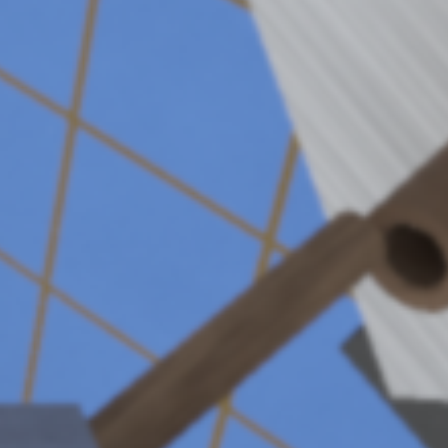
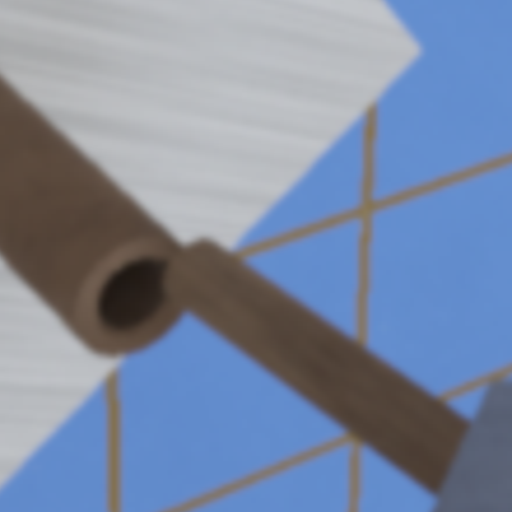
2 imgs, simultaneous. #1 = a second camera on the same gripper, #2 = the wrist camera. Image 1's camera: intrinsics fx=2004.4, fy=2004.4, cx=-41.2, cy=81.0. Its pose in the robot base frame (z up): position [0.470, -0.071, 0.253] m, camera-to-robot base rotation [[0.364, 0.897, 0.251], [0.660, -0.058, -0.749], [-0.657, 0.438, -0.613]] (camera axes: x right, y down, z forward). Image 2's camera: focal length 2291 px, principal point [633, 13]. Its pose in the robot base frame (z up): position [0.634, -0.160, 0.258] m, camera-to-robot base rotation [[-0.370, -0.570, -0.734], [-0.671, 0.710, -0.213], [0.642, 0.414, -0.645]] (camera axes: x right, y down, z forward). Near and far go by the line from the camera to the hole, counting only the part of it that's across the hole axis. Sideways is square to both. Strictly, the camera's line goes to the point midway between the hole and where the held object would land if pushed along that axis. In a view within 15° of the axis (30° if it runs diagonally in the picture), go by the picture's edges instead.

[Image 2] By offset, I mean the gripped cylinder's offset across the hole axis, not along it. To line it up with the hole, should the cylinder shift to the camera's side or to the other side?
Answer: the camera's side
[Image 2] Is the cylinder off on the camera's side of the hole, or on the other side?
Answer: the other side
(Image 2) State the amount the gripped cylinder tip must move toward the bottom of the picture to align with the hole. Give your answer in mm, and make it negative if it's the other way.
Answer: 3.7
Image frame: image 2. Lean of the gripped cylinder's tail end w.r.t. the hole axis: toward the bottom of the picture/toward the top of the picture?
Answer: Up
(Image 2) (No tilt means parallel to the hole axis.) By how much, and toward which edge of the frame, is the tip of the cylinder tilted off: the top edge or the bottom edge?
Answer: 4.9° toward the bottom edge
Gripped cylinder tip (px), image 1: [359, 238]
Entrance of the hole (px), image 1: [411, 258]
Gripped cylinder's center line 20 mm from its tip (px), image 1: [178, 390]
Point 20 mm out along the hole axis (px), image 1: [250, 411]
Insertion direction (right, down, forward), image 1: [0.66, -0.44, 0.61]
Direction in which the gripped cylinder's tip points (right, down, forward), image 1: [0.70, -0.46, 0.54]
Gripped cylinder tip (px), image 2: [194, 271]
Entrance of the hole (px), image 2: [136, 297]
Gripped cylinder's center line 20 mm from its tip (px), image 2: [387, 411]
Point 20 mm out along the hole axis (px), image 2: [309, 467]
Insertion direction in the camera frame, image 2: [-0.64, -0.41, 0.65]
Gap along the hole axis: 0.4 mm
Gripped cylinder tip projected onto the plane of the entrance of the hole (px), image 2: [192, 269]
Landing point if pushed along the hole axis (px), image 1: [361, 236]
